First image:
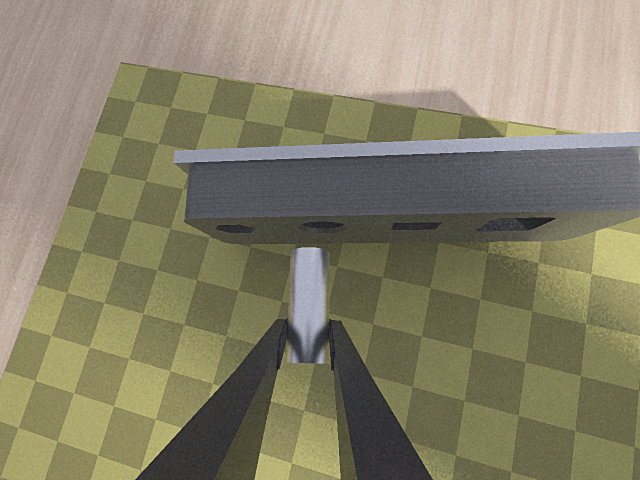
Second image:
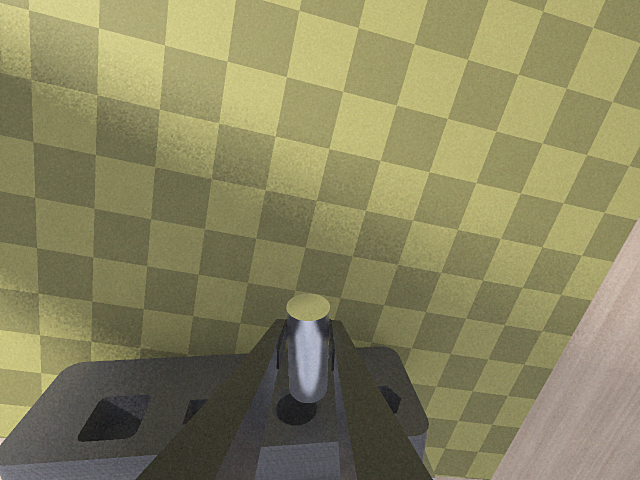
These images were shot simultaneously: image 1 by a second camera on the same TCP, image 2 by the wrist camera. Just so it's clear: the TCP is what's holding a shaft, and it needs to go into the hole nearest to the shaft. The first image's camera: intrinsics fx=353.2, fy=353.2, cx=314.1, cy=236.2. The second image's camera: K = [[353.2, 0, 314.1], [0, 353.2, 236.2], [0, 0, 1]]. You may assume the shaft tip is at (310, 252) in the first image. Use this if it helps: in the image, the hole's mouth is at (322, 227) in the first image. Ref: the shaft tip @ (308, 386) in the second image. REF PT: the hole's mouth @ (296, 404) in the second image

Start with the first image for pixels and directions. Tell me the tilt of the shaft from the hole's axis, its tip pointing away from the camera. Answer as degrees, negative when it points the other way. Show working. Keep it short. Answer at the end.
If it were straight, the shaft would be seen about 81° from end-on
It's seen about 75° from end-on
Its rear end leans 81 - 75 = 6° towards the camera, so its tip points away from the camera
Answer: 6
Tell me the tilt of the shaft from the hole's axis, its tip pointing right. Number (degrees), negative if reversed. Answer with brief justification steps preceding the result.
Tip at (310, 252)
30 mm back along its center line: (308, 322)
If it were straight, that would be at (309, 322)
The difference has a component of 0.7 px left
At about 2.37 px/mm, that's 0.7 / 2.37 = 0.3 mm
Its rear end leans asin(0.3 / 30) = 1° that way, so its tip points right
Answer: 1
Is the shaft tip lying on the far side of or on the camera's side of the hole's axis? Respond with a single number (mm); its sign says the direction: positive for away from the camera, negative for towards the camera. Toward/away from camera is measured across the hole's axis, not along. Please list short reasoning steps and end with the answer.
The first image: tip at (310, 252), hole at (322, 227)
The second image: tip at (308, 386), hole at (296, 404)
Let g be the gap along the axis, d the offset away from the first image's camera, and s the offset to the right in the first image
s ≈ -5.5 mm
In the first image it looks 11.1 mm out along the axis: 0.97 g + 0.22 d = 11.1
In the second image it looks 7.3 mm out along the axis: 0.69 g + 0.72 d + 0.06 s = 7.3
Solving: g = 11.6 mm, d = -0.5 mm
Answer: -0.5
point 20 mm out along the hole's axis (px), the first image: (322, 272)
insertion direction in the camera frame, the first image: [0.01, -0.98, 0.20]
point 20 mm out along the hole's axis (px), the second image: (295, 370)
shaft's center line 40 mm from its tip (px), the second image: (308, 318)
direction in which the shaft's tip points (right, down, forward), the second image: [-0.01, 0.89, 0.46]
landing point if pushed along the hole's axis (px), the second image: (308, 405)
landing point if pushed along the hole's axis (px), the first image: (310, 227)
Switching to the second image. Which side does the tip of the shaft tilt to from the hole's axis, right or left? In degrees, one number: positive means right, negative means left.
0
